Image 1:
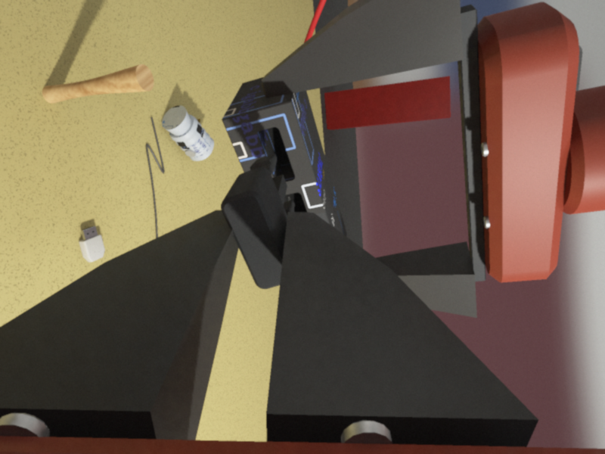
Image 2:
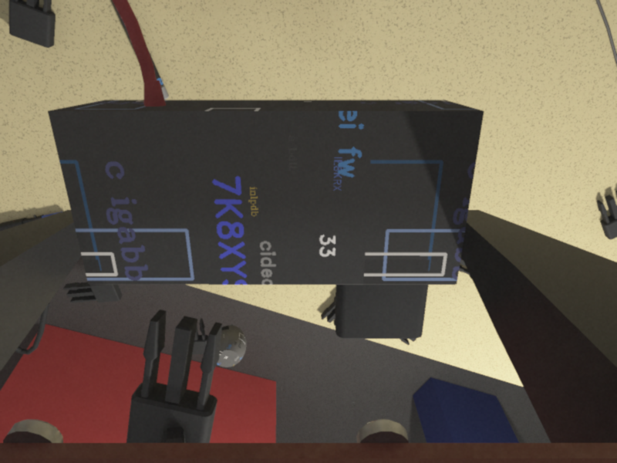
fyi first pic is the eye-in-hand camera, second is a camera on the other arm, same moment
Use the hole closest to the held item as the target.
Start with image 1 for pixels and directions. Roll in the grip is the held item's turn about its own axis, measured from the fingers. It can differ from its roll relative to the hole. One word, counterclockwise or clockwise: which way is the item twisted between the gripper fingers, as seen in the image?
counterclockwise

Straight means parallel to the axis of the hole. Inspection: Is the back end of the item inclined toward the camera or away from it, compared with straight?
The back end is inclined 14° toward the camera.

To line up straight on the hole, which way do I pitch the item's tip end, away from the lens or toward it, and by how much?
Toward the lens, 14°

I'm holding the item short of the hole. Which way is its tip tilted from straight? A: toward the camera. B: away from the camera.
B

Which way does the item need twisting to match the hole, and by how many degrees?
Clockwise, 4°

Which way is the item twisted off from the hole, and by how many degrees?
Counterclockwise, 4°

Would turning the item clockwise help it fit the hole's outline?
Yes.

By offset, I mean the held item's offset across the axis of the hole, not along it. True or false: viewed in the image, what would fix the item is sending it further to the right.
False

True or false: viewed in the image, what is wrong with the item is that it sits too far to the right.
True
